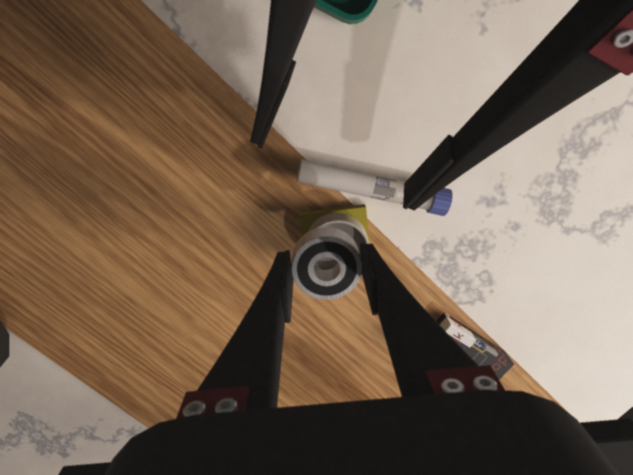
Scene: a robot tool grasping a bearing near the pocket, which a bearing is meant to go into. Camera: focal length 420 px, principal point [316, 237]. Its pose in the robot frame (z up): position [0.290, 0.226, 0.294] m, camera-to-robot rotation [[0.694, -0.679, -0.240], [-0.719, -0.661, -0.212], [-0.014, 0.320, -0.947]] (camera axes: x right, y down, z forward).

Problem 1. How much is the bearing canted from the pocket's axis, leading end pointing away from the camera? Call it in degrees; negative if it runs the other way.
-4
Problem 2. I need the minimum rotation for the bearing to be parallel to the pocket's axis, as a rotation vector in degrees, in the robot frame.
[-4, 1, 0]
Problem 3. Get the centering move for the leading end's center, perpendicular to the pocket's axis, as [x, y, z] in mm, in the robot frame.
[0.0, -9.7, 0.0]
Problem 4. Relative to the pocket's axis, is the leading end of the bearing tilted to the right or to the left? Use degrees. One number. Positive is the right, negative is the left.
-2
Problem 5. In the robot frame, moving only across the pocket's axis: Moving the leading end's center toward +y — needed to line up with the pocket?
no
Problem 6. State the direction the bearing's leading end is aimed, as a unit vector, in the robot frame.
[0.02, 0.06, -1.00]
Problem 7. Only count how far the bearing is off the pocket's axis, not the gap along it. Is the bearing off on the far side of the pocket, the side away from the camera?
No
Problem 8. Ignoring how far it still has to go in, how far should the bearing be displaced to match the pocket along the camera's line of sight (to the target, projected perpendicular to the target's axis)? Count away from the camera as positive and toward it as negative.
+7 mm
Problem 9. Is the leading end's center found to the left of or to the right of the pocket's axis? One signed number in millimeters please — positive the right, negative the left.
-7
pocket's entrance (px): [337, 251]
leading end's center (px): [325, 258]
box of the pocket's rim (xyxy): [307, 222, 367, 279]
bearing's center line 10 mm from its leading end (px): [326, 267]
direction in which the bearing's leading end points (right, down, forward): [-0.02, -0.38, 0.93]
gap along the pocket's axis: 28 mm
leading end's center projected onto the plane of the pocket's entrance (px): [325, 240]
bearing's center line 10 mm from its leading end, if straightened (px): [326, 265]
